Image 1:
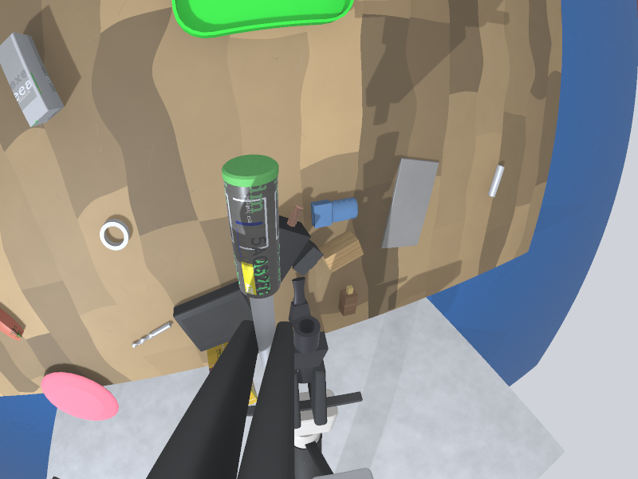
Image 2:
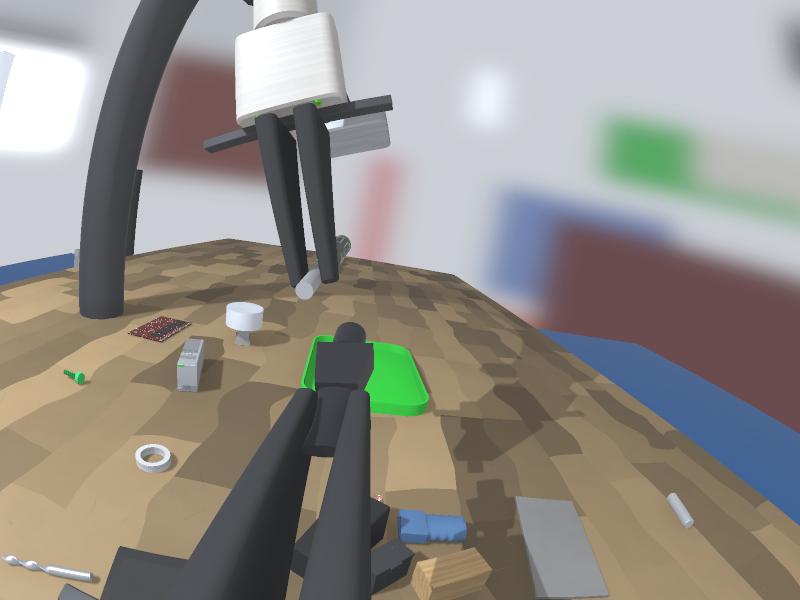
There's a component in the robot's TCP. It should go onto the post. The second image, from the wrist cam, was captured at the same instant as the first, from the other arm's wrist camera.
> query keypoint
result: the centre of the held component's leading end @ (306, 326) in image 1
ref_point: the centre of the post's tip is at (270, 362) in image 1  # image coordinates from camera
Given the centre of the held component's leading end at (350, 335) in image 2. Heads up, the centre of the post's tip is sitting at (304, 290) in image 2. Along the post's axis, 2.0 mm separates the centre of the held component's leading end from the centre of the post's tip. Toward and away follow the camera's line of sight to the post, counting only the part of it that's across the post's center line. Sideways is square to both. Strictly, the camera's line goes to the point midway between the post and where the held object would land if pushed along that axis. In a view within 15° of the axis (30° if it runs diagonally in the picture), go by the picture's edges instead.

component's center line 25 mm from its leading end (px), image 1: (306, 347)
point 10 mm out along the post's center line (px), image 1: (271, 371)
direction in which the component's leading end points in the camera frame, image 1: [0.05, -0.76, -0.65]
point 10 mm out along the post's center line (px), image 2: (298, 297)
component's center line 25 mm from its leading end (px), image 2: (344, 362)
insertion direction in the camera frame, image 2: [0.02, -0.35, 0.94]
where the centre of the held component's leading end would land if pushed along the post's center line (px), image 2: (351, 333)
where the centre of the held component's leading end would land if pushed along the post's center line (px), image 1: (306, 323)

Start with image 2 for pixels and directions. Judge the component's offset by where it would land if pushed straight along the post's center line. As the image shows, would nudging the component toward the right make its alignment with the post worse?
Yes

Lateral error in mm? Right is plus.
30 mm

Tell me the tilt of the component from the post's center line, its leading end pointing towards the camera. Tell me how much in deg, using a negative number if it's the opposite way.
+1

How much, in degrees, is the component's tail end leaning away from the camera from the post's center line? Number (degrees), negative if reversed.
+1

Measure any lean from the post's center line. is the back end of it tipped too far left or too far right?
right

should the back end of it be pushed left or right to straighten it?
left

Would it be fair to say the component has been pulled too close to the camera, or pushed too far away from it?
pushed
